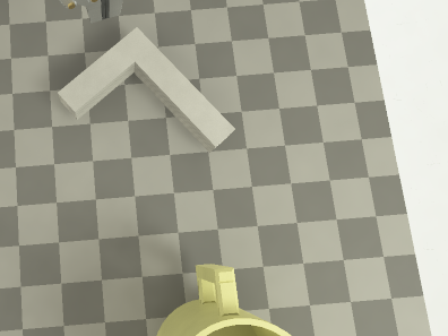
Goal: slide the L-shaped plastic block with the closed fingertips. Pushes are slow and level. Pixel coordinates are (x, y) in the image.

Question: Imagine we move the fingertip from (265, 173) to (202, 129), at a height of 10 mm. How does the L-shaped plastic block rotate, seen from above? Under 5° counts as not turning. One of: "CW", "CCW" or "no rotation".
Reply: no rotation

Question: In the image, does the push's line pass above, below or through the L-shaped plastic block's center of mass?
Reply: Through it

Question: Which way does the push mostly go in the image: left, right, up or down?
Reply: left
